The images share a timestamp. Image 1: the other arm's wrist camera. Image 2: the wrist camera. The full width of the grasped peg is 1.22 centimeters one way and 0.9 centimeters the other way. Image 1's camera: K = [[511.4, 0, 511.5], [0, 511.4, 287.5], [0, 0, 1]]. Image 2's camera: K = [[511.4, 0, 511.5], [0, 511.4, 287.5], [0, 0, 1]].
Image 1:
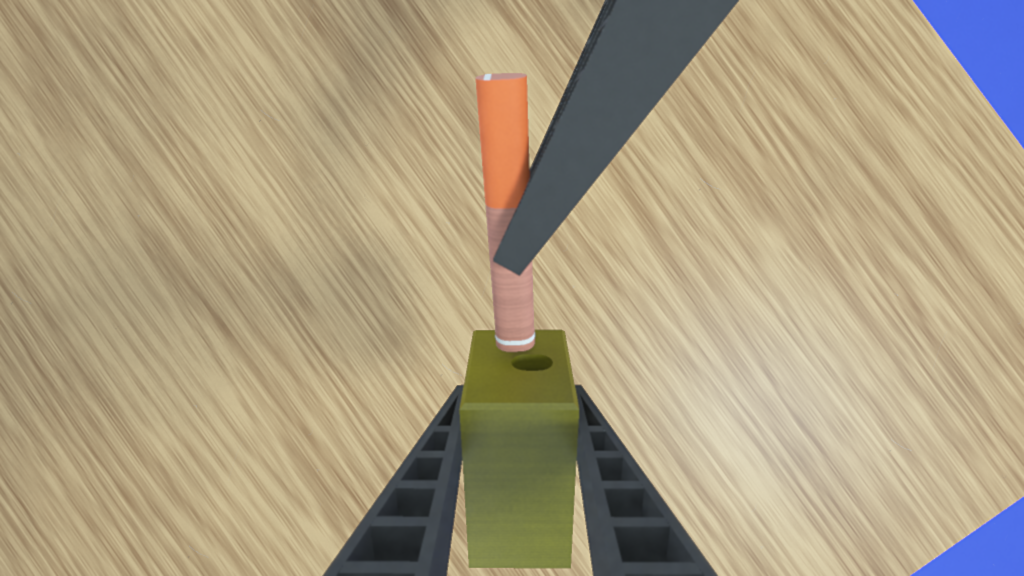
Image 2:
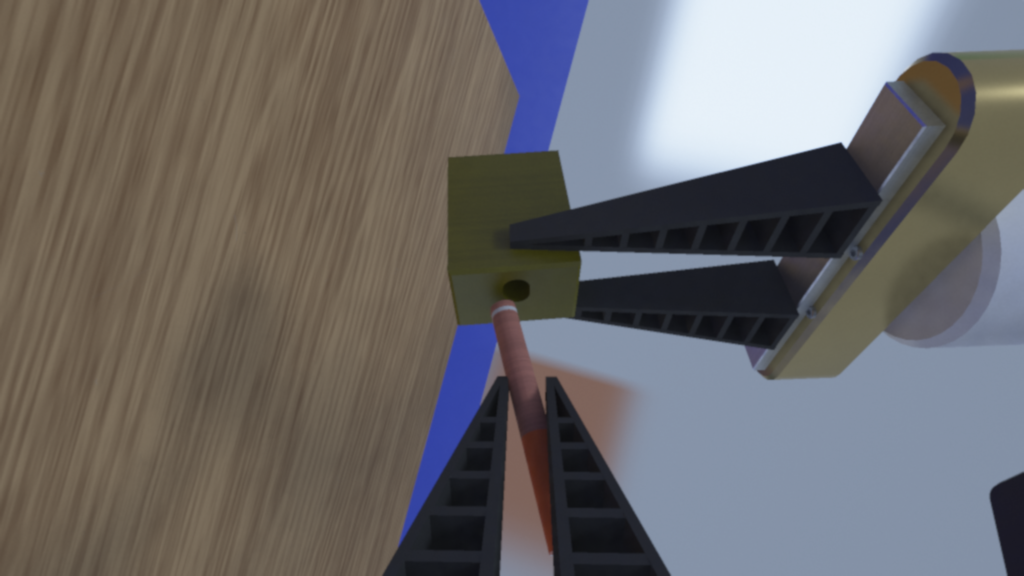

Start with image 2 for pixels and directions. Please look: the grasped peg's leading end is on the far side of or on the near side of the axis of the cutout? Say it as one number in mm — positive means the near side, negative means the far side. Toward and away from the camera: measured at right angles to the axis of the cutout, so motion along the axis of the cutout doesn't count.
-5.0
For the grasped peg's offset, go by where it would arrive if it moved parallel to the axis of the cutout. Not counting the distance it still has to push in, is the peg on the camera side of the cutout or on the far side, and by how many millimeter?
On the far side, 5.0 mm.
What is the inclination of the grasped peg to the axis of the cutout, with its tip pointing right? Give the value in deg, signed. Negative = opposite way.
-8.5
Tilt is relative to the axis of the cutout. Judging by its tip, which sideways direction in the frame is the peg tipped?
Left
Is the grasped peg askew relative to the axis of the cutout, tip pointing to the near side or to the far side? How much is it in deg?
2.3 deg to the near side
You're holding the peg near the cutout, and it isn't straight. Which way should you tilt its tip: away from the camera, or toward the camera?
away
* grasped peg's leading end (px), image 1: (515, 342)
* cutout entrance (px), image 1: (532, 362)
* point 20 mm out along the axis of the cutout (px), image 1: (532, 303)
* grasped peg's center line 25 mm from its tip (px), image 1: (511, 273)
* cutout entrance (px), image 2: (516, 291)
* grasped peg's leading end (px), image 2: (502, 310)
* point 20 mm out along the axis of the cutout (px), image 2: (521, 339)
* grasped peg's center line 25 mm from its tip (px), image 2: (519, 372)
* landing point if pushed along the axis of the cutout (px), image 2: (502, 300)
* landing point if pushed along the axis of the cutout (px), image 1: (515, 353)
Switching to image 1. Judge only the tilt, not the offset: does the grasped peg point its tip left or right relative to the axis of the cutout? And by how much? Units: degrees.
2.0 deg right
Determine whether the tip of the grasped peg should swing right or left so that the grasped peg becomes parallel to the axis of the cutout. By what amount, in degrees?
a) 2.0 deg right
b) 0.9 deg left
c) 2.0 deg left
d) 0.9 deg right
c
